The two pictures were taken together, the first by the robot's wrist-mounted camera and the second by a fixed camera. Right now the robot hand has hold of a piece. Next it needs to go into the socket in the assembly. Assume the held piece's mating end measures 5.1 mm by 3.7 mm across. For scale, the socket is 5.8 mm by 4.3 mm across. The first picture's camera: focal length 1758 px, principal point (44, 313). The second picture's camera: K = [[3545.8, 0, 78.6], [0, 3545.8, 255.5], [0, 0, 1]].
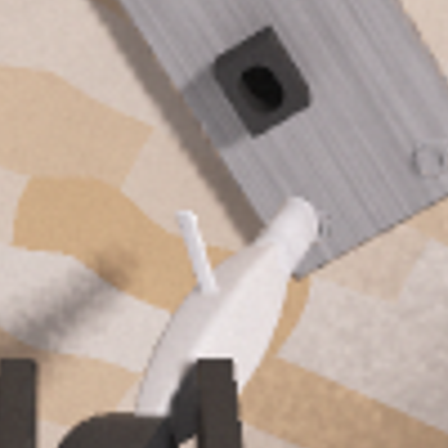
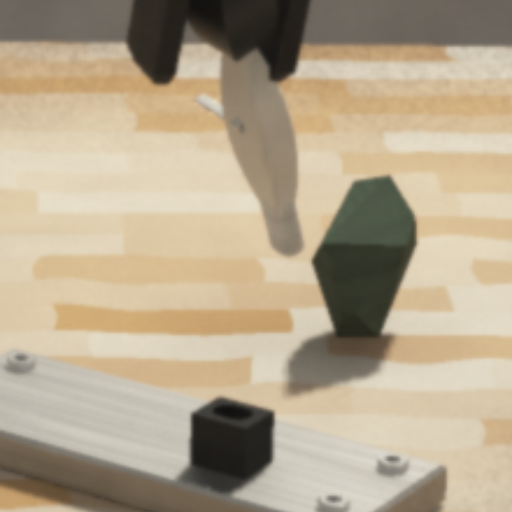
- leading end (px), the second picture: (287, 245)
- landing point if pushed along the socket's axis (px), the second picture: (281, 424)
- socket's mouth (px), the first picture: (261, 90)
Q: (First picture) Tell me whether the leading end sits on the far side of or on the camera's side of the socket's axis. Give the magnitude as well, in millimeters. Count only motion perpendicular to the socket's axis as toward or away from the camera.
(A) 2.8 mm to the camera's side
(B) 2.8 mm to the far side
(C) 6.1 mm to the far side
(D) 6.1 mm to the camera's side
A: C
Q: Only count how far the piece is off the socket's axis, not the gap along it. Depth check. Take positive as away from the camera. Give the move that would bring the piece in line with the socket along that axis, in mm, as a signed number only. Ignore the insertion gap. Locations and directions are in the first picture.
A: -6.1
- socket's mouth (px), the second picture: (232, 412)
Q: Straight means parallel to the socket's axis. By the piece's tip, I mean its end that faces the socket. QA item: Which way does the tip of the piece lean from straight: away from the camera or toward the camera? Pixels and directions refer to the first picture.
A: The tip leans 16° toward the camera.
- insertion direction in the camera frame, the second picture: [-0.01, 0.94, 0.35]
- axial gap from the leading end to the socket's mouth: 25.8 mm
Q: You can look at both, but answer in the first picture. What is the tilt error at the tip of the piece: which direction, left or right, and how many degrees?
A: Right, 20°
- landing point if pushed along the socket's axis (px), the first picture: (299, 143)
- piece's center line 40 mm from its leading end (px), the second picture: (232, 15)
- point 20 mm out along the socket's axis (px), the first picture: (257, 141)
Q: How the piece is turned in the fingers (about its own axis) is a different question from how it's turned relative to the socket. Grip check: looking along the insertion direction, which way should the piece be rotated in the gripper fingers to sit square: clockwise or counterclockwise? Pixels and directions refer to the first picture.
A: Clockwise
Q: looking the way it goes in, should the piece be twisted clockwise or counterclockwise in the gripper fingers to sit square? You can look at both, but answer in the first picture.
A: clockwise
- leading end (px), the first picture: (299, 218)
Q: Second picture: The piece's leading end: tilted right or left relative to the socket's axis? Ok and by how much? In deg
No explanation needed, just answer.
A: right, 12 degrees
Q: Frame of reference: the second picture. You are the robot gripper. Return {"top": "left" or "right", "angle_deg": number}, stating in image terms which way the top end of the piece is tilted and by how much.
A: {"top": "left", "angle_deg": 12}
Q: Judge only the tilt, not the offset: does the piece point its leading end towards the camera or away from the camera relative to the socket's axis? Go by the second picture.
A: away
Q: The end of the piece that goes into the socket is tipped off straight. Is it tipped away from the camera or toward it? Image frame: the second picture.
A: away
